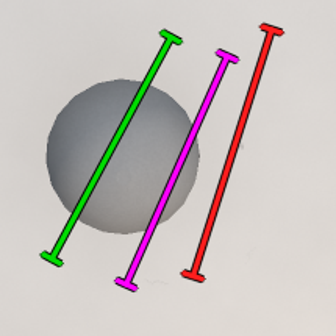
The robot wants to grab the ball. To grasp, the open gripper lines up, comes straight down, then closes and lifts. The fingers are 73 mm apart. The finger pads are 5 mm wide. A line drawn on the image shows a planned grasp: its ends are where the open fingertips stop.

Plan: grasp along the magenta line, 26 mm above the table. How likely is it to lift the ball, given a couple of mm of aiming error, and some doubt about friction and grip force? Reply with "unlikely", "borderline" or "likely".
unlikely
